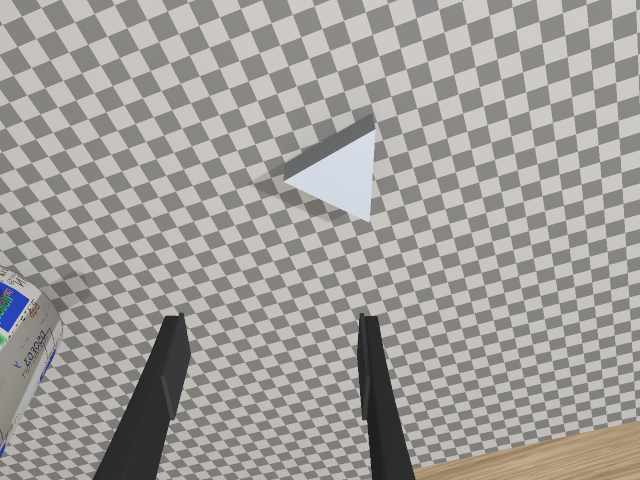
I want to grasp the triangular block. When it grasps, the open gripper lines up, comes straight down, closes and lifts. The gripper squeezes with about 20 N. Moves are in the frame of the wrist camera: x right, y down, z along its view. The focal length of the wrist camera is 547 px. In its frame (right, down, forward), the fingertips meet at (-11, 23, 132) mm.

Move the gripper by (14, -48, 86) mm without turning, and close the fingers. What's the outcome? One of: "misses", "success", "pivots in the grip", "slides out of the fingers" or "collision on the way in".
success

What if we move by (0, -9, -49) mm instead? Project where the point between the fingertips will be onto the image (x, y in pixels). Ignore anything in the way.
(245, 330)

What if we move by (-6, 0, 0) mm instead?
(249, 334)

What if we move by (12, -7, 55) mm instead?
(321, 286)

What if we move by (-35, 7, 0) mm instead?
(127, 362)

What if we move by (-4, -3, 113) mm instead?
(284, 284)

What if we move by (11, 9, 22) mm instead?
(319, 353)

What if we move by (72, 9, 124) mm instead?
(449, 307)

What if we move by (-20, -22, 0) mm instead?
(188, 241)
